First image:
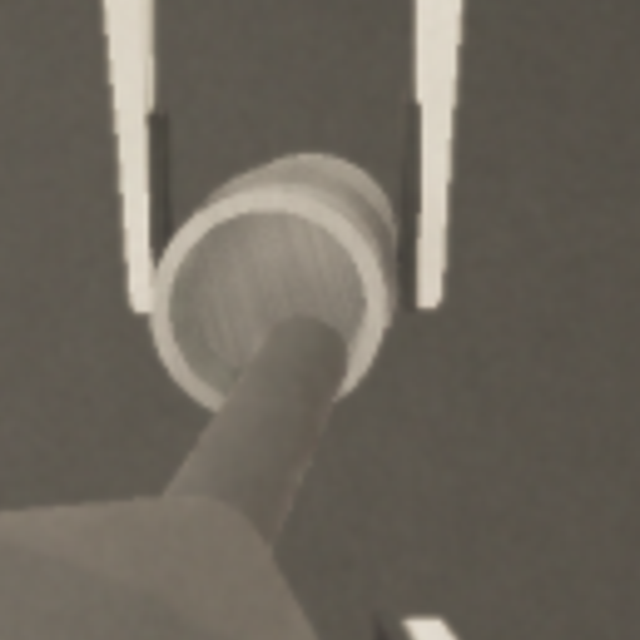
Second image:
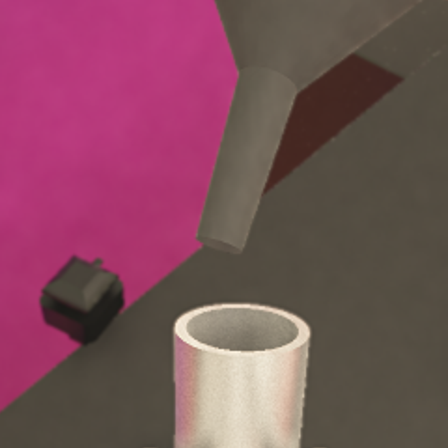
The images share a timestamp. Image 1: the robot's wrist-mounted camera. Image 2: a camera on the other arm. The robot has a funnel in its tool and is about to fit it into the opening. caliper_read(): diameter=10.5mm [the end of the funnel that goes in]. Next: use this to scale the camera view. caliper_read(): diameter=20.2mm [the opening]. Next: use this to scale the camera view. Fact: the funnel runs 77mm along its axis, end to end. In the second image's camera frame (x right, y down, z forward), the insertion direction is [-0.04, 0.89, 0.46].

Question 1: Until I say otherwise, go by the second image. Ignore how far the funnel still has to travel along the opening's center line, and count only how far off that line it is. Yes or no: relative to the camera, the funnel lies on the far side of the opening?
Yes

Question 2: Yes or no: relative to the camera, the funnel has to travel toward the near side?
Yes

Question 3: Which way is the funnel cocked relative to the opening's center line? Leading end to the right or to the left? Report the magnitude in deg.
14.8° left

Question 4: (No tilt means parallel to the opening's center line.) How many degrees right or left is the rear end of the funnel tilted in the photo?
14.8° right.

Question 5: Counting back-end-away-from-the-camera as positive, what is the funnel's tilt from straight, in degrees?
27.5 degrees

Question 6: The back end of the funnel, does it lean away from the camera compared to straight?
Yes
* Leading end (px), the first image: (307, 353)
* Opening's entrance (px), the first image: (266, 308)
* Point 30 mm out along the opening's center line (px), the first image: (245, 342)
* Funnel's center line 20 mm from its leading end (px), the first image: (241, 478)
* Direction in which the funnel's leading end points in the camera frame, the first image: [0.41, -0.59, 0.69]
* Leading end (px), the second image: (218, 245)
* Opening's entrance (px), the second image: (242, 328)
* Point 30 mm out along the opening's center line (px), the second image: (250, 153)
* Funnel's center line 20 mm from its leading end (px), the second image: (252, 134)
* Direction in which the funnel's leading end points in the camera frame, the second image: [-0.29, 0.96, -0.01]
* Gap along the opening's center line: 14.1 mm
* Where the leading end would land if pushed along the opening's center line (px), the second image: (216, 320)
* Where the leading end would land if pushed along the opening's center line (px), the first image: (312, 336)
